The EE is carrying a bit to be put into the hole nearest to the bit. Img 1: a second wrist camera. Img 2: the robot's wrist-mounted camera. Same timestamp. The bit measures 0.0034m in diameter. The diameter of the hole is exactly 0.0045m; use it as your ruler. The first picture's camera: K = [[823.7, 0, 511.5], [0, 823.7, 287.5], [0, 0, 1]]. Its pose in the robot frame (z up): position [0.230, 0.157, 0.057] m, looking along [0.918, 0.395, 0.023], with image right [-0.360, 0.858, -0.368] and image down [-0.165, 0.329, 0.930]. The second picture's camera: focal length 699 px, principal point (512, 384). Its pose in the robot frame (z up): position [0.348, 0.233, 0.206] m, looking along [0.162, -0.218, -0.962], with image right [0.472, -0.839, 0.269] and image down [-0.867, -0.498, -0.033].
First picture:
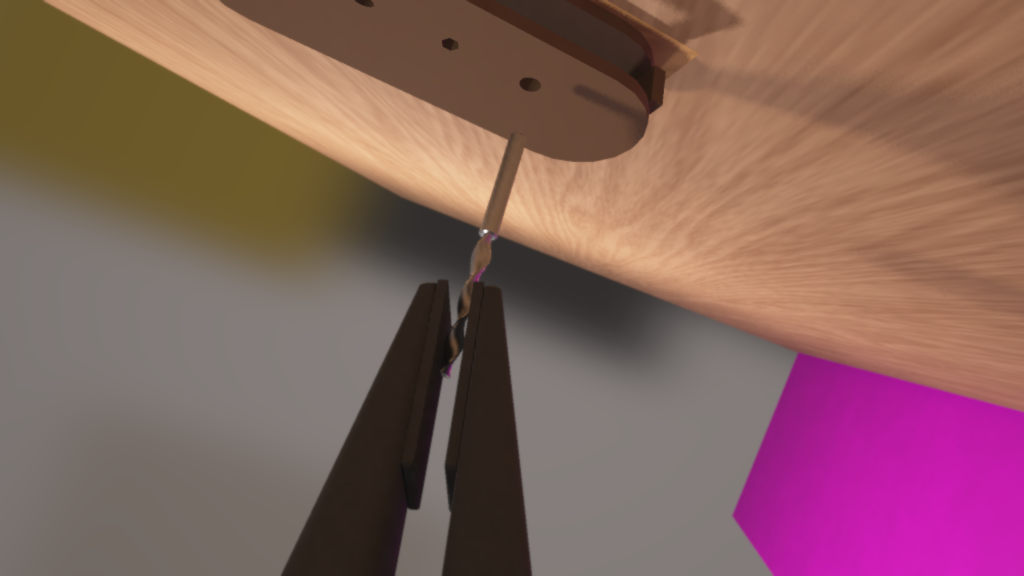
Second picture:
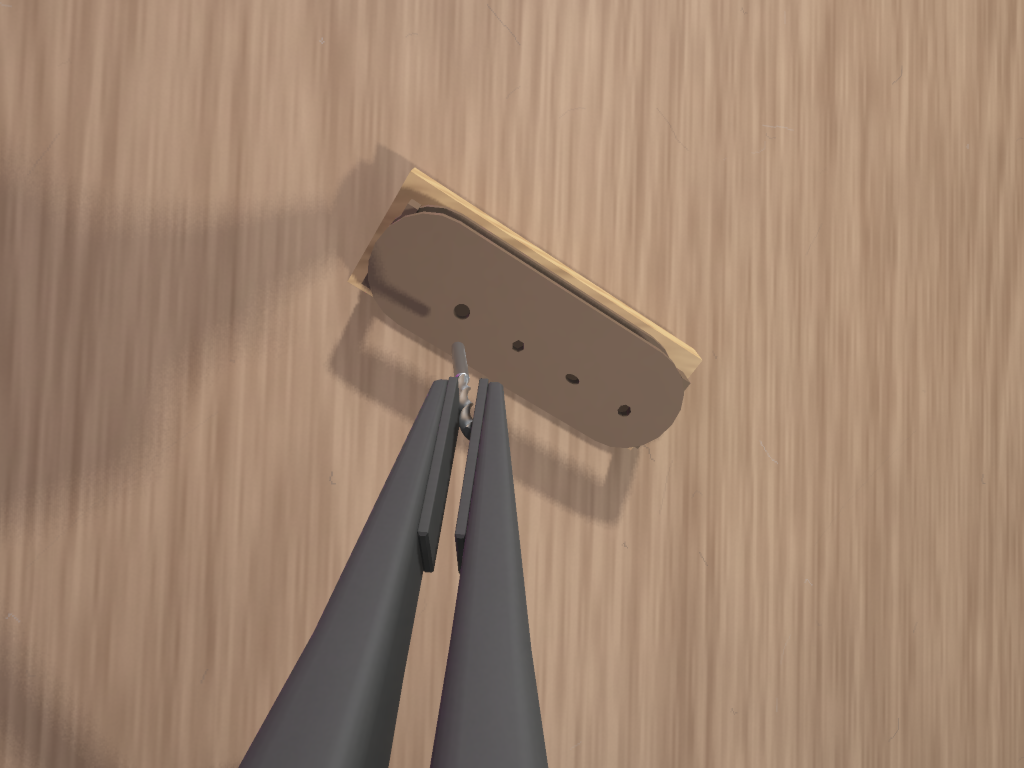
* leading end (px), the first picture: (518, 136)
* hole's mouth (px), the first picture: (530, 84)
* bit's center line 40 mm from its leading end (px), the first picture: (459, 326)
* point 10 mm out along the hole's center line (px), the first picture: (522, 124)
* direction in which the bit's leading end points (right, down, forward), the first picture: [0.25, -0.88, 0.40]
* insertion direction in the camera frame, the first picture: [0.15, -0.90, 0.42]
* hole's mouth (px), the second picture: (461, 311)
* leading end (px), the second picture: (457, 347)
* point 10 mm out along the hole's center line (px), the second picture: (459, 323)
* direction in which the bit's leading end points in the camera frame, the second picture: [-0.12, -0.38, 0.92]
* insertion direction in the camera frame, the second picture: [-0.01, -0.38, 0.92]
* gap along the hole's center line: 16.2 mm
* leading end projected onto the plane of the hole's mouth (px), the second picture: (461, 327)
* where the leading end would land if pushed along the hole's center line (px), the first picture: (530, 69)

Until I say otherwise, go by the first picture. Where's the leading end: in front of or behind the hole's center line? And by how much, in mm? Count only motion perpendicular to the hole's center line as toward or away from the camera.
in front, 4.5 mm

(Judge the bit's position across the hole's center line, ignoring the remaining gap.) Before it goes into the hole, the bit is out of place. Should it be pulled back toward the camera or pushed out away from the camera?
Pushed out

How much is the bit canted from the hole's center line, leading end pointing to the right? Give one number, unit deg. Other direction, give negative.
6

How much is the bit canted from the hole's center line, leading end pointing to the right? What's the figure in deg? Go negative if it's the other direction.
6
